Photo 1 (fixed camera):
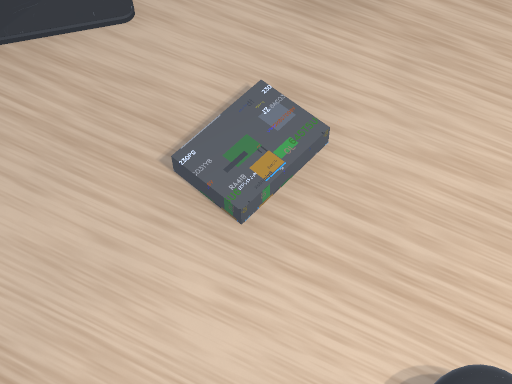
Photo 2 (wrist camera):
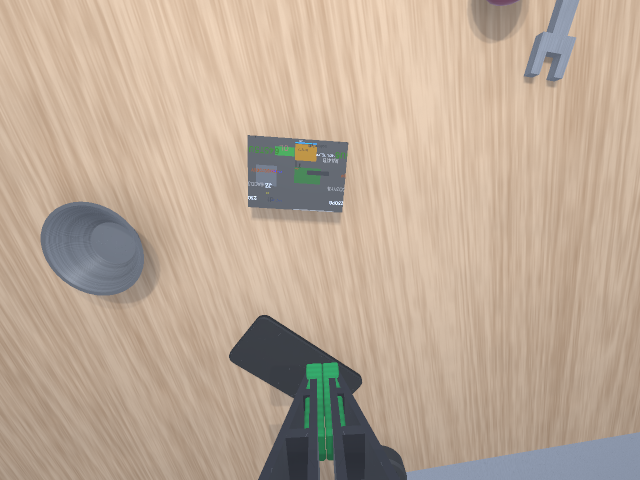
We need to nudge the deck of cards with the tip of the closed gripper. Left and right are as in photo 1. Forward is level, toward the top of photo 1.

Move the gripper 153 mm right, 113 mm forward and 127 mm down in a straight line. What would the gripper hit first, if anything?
Nothing
